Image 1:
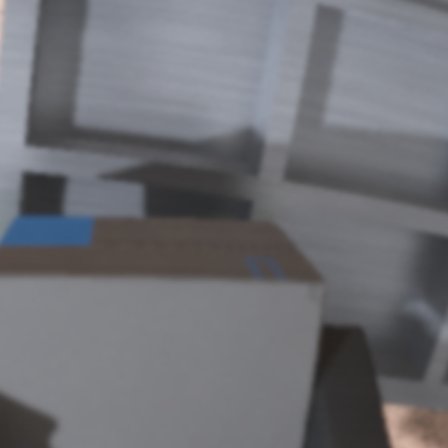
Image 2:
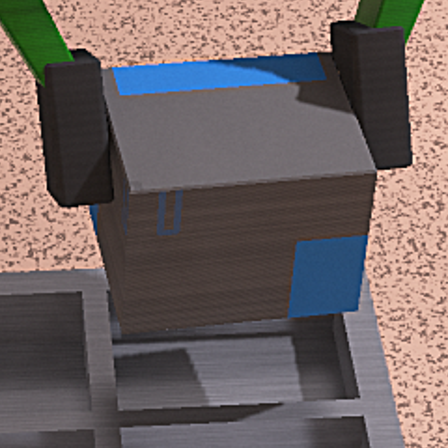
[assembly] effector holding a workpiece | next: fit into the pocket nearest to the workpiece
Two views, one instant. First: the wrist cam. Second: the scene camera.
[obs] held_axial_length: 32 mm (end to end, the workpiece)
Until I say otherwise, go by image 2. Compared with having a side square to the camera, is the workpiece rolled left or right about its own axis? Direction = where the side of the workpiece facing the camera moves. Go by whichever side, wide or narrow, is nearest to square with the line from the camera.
Right

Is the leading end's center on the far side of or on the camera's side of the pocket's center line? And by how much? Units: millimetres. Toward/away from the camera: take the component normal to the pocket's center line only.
Camera's side, 0.3 mm

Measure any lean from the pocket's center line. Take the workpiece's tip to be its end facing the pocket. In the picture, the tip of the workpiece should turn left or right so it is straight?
right

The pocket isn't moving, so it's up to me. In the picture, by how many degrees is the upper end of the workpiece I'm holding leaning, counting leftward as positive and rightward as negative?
-2.8°

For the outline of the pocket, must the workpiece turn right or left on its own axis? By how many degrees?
Left, 6.8 deg

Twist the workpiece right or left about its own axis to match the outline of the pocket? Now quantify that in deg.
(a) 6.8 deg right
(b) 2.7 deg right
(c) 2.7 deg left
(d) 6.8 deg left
d

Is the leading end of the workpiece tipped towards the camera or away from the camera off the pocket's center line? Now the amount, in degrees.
Away, 4.3 deg
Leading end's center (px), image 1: (143, 311)
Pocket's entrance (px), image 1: (126, 268)
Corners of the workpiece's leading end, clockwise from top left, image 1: (15, 215), (274, 221), (257, 400), (22, 395)
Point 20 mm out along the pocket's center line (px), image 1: (131, 314)
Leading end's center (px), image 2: (221, 260)
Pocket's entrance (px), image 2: (230, 343)
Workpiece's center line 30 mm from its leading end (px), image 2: (233, 125)
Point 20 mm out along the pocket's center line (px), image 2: (233, 254)
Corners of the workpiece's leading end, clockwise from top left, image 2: (88, 210), (314, 190), (357, 312), (121, 336)
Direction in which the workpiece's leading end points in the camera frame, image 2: [-0.09, 0.69, 0.72]
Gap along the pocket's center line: 18.7 mm
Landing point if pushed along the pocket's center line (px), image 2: (219, 344)
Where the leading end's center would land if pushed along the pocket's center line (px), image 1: (137, 269)

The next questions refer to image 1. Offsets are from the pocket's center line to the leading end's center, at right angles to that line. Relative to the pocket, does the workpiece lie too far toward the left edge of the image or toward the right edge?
It lies too far toward the right edge.

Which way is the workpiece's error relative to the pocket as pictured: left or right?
Right

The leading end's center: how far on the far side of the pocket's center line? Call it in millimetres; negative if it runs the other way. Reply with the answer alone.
0.4
